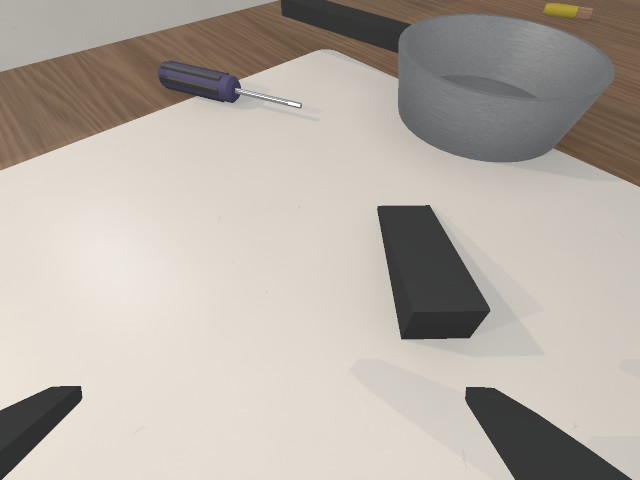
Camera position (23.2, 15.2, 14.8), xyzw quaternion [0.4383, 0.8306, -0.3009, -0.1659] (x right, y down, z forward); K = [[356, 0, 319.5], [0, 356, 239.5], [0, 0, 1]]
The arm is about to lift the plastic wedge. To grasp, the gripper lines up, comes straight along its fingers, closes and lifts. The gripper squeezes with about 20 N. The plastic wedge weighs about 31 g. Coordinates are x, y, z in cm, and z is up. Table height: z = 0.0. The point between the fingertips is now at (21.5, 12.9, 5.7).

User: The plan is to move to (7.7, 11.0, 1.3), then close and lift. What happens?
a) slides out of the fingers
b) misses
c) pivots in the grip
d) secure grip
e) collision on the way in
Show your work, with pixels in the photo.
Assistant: Open fingertips: (325, 188) and (491, 189)
Their height above the table: 1.3 cm
Way in: clear.
Between the pads: nothing. They close 1.0 cm to the side of it.
Answer: b
